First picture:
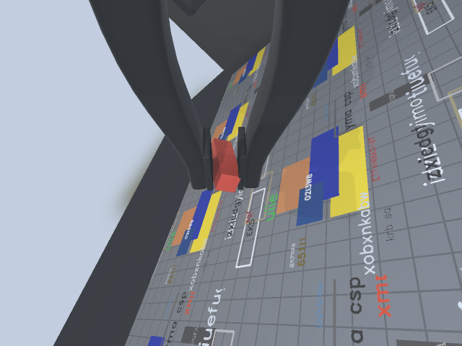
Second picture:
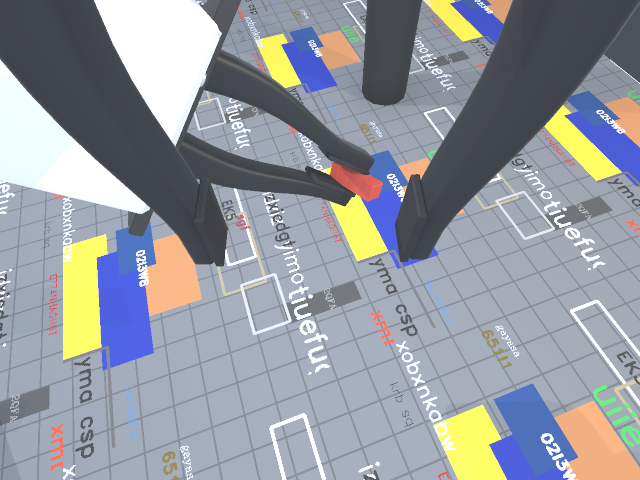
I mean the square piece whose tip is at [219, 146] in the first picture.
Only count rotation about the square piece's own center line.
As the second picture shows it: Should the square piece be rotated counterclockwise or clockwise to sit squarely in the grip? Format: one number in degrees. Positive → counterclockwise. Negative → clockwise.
-19
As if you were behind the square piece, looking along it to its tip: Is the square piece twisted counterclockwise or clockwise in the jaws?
Clockwise
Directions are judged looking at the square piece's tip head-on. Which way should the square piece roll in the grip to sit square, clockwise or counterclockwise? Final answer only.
Clockwise
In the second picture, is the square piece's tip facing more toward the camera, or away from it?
Toward
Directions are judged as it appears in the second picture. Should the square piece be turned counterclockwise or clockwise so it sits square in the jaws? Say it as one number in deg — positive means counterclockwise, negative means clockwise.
-19
